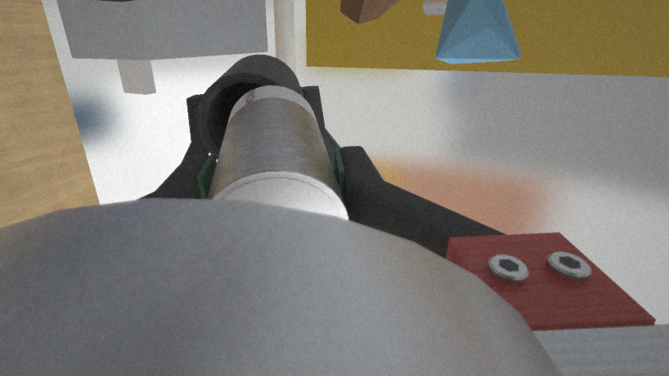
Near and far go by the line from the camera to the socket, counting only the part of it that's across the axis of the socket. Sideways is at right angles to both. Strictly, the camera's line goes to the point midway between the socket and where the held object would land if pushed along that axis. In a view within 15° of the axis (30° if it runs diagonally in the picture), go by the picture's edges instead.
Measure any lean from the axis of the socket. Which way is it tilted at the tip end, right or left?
left
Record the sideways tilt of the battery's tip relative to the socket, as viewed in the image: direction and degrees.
Left, 6°
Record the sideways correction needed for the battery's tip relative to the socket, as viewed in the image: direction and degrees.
Right, 6°
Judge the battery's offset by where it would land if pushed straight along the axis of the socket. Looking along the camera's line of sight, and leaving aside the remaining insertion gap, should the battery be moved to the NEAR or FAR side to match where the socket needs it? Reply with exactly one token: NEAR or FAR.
FAR
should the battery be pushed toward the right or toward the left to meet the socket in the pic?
toward the left
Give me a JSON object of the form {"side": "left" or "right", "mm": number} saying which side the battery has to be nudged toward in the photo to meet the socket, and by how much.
{"side": "left", "mm": 9}
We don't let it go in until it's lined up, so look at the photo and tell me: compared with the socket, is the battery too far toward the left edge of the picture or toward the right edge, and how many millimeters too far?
Toward the right edge, 9 mm
